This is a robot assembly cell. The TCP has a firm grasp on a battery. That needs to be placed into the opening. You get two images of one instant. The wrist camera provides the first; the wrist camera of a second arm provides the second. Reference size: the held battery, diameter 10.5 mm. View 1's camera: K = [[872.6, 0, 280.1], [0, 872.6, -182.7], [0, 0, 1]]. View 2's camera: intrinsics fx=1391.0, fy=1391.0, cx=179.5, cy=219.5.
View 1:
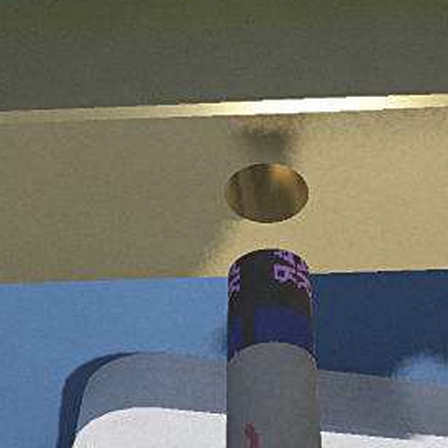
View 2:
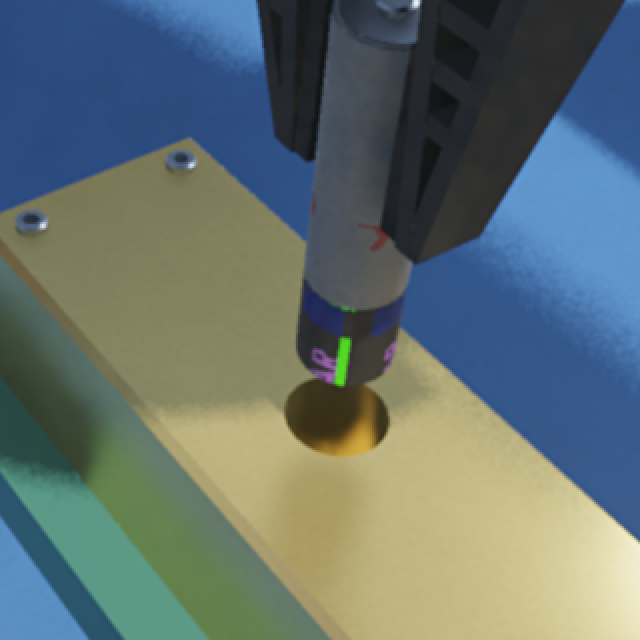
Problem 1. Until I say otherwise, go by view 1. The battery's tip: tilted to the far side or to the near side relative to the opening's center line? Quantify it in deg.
Near side, 3°

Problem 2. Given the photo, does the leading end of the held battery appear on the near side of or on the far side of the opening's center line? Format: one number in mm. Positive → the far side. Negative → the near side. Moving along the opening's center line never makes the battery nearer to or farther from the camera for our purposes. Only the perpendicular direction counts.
1

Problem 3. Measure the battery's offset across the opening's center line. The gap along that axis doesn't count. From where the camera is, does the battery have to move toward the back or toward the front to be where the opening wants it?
front
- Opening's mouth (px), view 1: (266, 193)
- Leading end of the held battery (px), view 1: (268, 271)
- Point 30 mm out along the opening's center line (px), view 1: (262, 419)
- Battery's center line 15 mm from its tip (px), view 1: (272, 394)
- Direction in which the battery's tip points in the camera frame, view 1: [-0.04, -0.48, 0.88]
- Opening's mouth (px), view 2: (336, 415)
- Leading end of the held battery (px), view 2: (344, 349)
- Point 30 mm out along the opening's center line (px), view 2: (369, 212)
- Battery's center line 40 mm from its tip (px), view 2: (389, 47)
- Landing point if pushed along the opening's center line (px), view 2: (333, 420)
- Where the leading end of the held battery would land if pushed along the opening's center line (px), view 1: (269, 198)
